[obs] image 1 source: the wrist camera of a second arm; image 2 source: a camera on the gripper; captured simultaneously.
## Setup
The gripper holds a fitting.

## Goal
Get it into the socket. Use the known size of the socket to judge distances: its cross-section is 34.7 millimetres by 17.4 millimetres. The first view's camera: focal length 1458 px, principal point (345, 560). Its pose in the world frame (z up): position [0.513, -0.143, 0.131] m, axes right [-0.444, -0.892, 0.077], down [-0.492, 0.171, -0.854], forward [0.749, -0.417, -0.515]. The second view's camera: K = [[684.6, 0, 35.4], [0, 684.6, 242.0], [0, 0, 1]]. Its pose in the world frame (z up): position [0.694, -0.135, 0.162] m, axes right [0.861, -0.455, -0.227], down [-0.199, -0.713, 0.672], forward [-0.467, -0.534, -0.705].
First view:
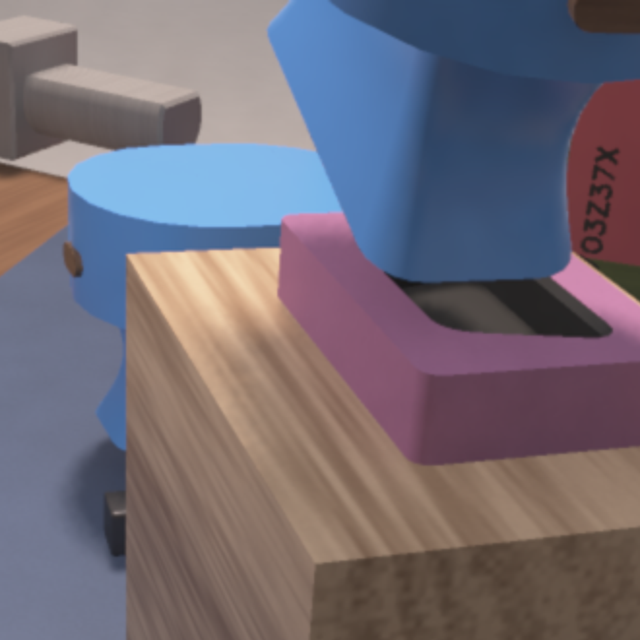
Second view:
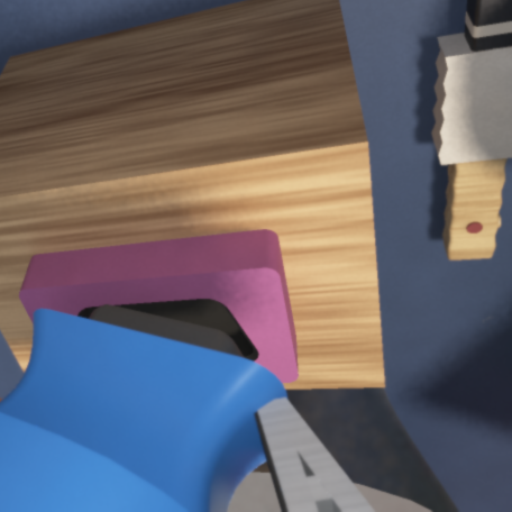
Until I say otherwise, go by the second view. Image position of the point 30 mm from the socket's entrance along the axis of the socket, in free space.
(138, 474)
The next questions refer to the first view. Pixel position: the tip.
(398, 185)
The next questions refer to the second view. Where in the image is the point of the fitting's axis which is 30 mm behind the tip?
(87, 491)
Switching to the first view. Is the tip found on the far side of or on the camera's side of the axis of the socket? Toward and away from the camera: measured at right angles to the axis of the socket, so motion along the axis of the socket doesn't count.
far side
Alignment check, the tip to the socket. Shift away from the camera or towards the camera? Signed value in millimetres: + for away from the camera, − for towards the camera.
-1
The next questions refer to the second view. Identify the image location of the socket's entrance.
(157, 336)
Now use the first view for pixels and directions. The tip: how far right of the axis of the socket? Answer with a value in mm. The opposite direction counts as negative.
-10
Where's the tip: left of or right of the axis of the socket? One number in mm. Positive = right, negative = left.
-10
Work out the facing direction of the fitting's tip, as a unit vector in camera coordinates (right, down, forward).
[-0.20, 0.62, 0.76]
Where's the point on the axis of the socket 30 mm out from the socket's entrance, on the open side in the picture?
(508, 5)
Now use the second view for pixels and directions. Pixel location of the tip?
(170, 345)
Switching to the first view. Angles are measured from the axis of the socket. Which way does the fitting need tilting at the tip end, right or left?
Right
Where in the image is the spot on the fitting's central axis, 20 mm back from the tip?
(443, 26)
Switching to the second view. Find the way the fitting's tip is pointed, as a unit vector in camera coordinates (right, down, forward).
[0.53, -0.68, 0.51]
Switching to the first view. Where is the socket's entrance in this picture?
(473, 279)
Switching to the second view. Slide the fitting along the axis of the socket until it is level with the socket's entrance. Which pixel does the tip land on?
(174, 306)
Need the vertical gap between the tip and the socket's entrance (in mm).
9 mm
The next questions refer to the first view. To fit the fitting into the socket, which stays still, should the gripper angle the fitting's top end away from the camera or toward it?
Angle the top end 18 degrees away from the camera.
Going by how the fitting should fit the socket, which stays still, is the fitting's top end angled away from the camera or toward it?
The top end is angled 18 degrees toward the camera.
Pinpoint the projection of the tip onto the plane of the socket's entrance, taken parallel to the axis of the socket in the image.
(390, 266)
